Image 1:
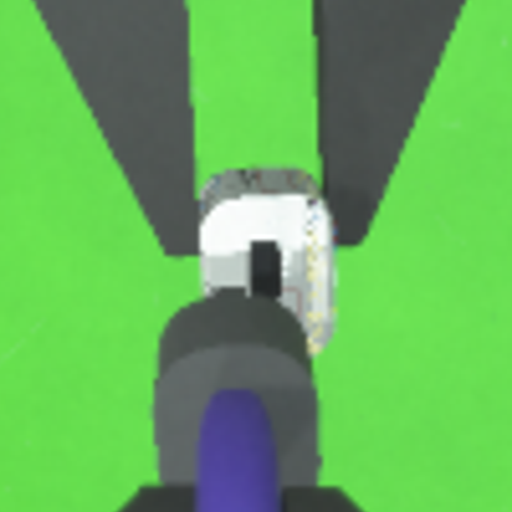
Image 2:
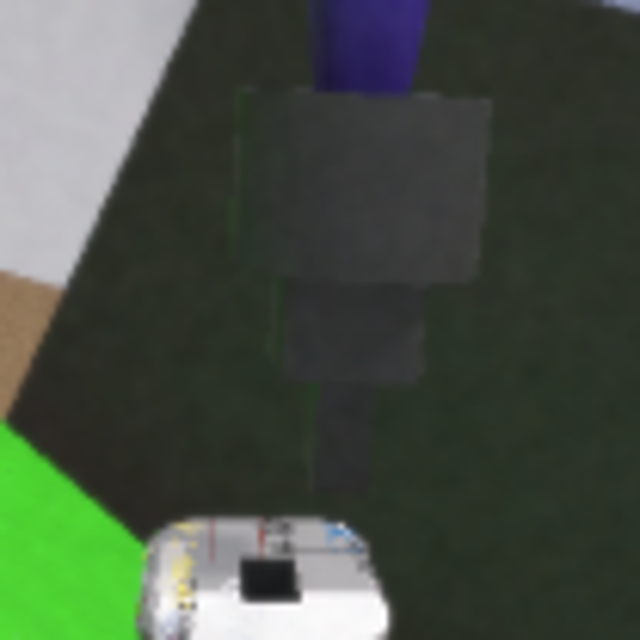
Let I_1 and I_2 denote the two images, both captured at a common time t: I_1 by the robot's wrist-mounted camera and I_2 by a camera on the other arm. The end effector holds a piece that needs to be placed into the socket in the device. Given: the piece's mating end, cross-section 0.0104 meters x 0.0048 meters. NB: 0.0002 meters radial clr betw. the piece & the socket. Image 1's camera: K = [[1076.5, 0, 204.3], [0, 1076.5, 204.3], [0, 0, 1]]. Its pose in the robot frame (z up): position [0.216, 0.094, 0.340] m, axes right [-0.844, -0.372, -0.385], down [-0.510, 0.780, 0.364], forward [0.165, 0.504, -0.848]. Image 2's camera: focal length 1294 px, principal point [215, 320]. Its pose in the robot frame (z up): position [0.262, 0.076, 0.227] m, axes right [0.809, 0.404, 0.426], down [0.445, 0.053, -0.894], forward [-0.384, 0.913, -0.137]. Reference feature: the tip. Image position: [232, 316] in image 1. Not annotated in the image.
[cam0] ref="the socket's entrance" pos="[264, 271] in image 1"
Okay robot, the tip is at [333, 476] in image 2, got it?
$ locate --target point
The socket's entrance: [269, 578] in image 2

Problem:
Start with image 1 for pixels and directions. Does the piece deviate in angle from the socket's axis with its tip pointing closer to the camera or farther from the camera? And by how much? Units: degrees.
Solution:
farther, 1°
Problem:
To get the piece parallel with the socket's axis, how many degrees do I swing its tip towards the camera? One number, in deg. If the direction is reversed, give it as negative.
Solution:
1
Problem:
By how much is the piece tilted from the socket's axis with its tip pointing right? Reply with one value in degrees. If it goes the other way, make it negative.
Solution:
3
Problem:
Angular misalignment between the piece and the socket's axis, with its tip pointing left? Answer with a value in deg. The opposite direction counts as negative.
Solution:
-3
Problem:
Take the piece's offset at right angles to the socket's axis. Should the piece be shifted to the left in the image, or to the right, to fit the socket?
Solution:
It should be shifted to the right.
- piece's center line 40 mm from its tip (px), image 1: [238, 463]
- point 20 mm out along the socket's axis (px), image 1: [278, 327]
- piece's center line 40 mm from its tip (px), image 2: [363, 31]
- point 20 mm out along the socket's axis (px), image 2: [270, 362]
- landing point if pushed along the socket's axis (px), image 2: [331, 564]
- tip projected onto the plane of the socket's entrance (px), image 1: [228, 292]
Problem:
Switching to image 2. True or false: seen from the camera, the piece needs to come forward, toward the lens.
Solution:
True
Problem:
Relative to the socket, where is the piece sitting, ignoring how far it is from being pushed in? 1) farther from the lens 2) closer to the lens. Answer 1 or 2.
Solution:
1
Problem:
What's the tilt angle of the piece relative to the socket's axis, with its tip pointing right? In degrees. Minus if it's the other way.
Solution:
-3
